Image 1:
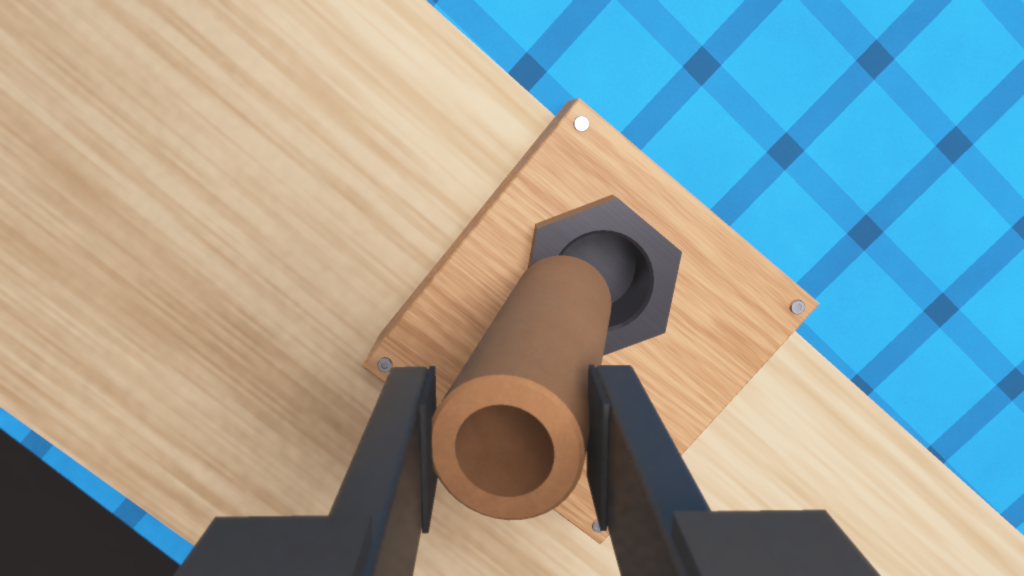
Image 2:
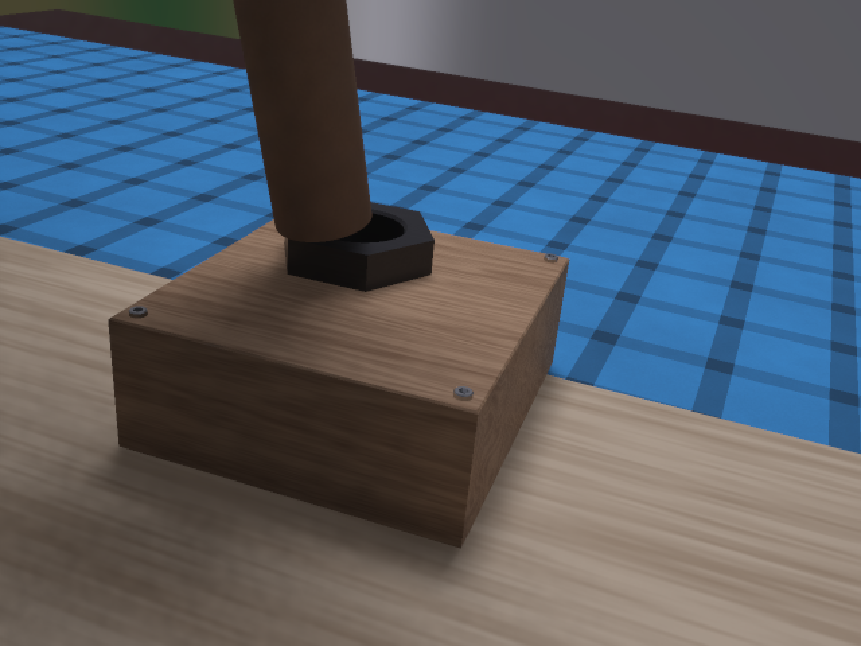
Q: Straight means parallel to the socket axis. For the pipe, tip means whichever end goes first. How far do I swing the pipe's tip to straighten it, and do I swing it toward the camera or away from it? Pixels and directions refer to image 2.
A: 6°, toward the camera
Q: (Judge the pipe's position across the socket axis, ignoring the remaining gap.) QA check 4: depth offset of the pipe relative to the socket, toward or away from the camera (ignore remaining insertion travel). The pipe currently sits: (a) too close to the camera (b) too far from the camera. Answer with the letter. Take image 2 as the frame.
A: a
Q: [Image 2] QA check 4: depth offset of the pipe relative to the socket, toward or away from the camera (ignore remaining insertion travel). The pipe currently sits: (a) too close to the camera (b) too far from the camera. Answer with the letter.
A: a
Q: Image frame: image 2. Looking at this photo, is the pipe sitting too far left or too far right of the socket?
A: It's sitting too far left.
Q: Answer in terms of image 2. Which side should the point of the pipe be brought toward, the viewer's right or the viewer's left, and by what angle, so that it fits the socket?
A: The viewer's left, 9°
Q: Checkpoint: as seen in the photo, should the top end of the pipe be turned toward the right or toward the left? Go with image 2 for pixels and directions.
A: right
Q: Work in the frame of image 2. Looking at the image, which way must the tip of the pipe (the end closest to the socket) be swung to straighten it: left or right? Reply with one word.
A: left
